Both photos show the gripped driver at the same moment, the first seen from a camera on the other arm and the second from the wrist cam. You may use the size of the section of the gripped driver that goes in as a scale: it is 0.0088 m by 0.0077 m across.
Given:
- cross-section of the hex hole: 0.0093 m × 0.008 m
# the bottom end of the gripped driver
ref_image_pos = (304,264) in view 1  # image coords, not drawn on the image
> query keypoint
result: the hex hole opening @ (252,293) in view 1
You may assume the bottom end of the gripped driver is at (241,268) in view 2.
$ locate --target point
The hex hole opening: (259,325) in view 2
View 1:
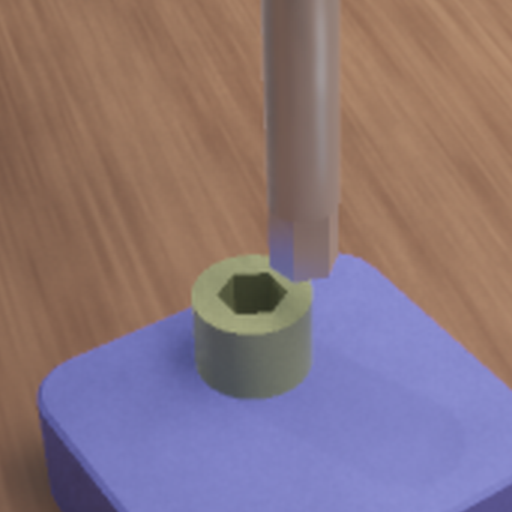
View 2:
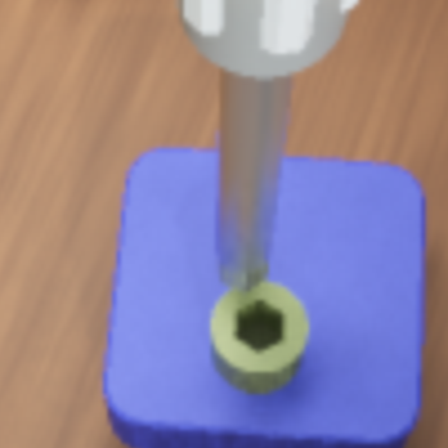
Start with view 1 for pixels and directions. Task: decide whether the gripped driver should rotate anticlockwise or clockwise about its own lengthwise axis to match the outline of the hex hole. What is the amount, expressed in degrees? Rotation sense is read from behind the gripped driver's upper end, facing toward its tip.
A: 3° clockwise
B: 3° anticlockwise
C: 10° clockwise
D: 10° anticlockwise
C
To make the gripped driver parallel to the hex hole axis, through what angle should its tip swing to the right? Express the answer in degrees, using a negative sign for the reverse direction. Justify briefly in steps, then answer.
Tip at (304,264)
30 mm back along its center line: (301,58)
If it were straight, that would be at (303,59)
The difference has a component of 2.4 px to the left
At about 8.87 px/mm, that's 2.4 / 8.87 = 0.3 mm
Its upper end leans asin(0.3 / 30) = 1° that way, so its tip points to the right
=> -1
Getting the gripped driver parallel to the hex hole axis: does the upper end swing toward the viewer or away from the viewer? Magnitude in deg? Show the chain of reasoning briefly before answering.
Tip at (304,264)
30 mm back along its center line: (301,58)
If it were straight, that would be at (303,59)
The difference has a component of 1.6 px away from the viewer
At about 4.73 px/mm, that's 1.6 / 4.73 = 0.3 mm
Its upper end leans asin(0.3 / 30) = 1° that way, so its tip points toward the viewer
=> toward, 1°
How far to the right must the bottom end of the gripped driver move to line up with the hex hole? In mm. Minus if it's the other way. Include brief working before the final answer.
Tip at (304,264), hex hole at (252,293)
Gap along the axis ≈ 7.7 mm
Pushed straight in, it lands at (304,310)
Its miss has a component of 51.3 px to the right
Scale that way ≈ 7.77 px/mm
Offset = 51.3 / 7.77 = 6.6 mm
=> -6.6
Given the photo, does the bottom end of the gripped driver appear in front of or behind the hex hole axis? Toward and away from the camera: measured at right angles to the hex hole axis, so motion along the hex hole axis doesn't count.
in front
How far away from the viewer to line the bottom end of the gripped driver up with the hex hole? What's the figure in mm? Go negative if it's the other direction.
3.6
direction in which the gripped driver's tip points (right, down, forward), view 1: [-0.02, 0.78, 0.62]
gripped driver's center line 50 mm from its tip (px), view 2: (252,131)
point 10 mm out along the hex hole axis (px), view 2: (262,304)
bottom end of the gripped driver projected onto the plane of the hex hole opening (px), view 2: (240,285)
